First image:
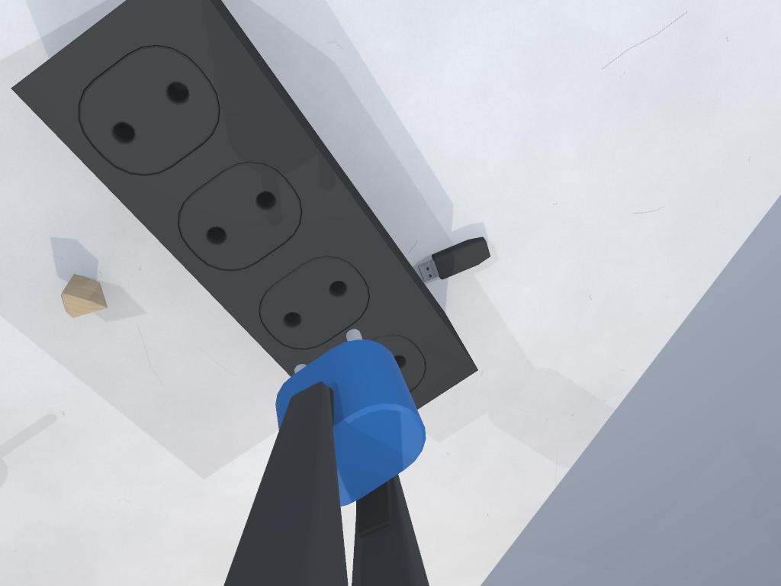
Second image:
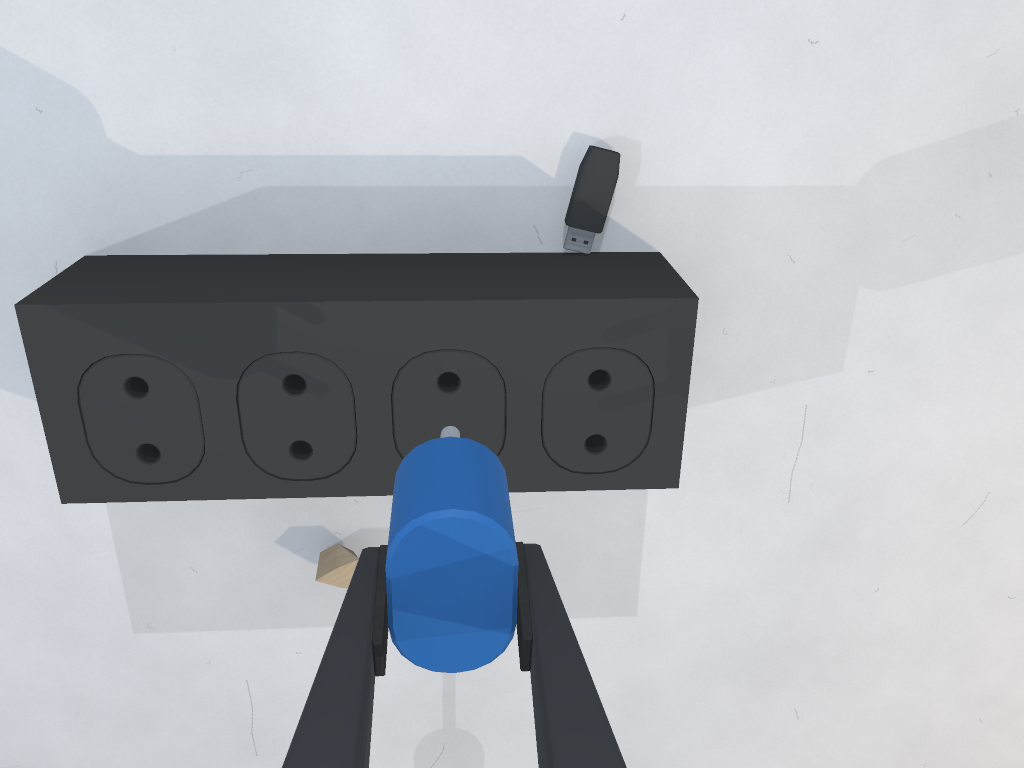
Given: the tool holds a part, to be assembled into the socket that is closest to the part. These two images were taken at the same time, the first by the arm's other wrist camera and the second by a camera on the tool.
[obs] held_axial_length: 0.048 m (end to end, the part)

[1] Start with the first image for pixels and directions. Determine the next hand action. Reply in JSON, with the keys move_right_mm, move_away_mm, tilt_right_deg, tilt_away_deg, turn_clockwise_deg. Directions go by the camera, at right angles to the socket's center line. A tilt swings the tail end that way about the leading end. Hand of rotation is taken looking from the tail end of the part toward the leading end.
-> {"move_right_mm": -0.2, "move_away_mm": -0.2, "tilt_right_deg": -1, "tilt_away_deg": 0, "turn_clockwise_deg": -1}
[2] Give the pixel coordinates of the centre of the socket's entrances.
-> [315, 304]
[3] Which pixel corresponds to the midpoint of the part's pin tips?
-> [327, 351]
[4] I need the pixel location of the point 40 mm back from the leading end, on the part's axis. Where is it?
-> [351, 439]
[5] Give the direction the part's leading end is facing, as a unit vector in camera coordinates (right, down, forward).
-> [-0.23, -0.47, 0.85]
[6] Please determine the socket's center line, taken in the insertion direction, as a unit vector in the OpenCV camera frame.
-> [-0.22, -0.47, 0.85]
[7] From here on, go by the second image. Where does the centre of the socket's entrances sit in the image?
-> [449, 415]
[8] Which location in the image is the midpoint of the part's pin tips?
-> [450, 470]
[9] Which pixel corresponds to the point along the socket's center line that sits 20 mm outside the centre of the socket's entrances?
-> [449, 452]
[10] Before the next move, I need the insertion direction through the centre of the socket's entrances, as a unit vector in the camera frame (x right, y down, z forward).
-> [-0.07, -0.41, 0.91]
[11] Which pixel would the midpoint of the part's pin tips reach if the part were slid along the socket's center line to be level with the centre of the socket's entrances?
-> [450, 415]
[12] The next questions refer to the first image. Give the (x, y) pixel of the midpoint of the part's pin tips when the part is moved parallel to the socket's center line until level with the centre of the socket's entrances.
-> [315, 305]
